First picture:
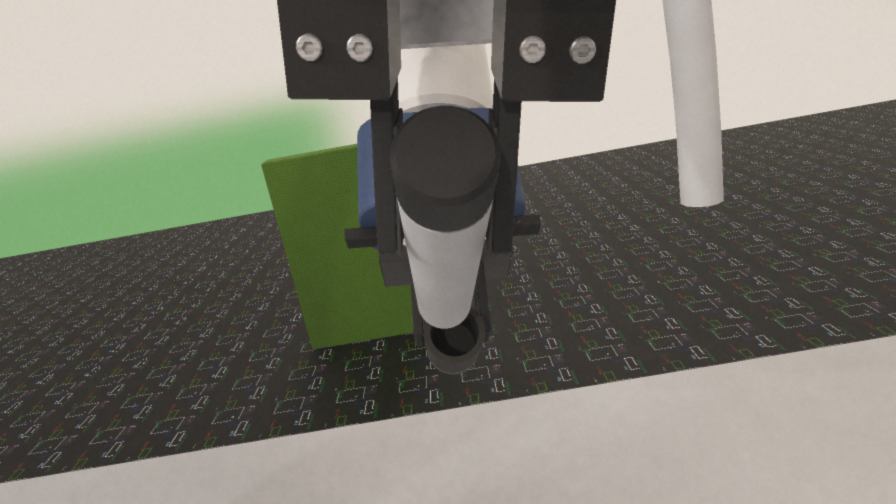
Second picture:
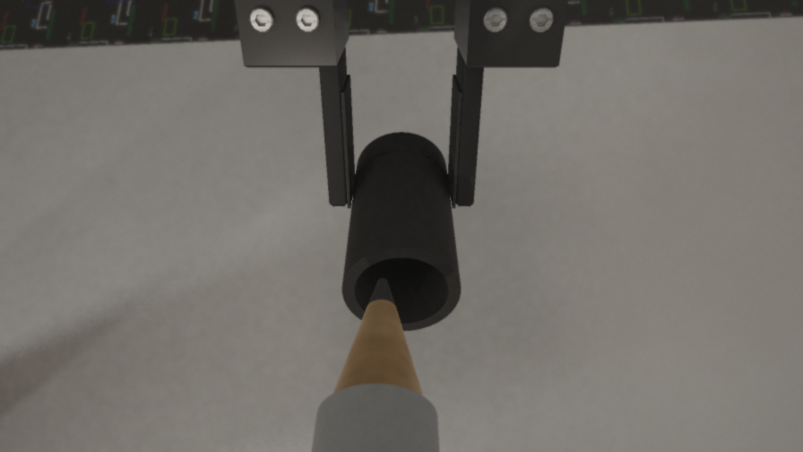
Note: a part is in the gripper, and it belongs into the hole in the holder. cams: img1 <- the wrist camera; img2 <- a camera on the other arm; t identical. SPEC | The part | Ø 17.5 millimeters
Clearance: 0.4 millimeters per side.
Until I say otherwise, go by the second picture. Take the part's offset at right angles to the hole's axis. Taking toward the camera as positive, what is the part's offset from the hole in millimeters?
5.0 mm
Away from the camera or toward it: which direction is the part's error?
Toward the camera.
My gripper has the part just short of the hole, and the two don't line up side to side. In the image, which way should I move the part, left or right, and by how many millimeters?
Right, 3.6 mm
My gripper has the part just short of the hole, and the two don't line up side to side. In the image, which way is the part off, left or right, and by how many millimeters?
Left, 3.6 mm
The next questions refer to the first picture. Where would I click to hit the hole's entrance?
[454, 331]
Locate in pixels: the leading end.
[444, 318]
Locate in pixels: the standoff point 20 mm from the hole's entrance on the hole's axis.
[455, 322]
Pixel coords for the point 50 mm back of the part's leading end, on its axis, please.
[444, 286]
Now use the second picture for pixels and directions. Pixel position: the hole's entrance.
[401, 292]
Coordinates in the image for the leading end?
[382, 281]
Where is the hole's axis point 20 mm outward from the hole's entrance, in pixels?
[401, 380]
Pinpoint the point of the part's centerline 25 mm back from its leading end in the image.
[378, 401]
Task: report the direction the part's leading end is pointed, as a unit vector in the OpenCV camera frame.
[0.00, -0.63, 0.78]
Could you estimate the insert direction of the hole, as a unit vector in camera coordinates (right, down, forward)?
[0.00, -0.63, 0.78]
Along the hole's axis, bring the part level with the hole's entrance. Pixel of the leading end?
[382, 273]
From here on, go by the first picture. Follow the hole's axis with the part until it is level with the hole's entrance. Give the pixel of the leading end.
[444, 319]
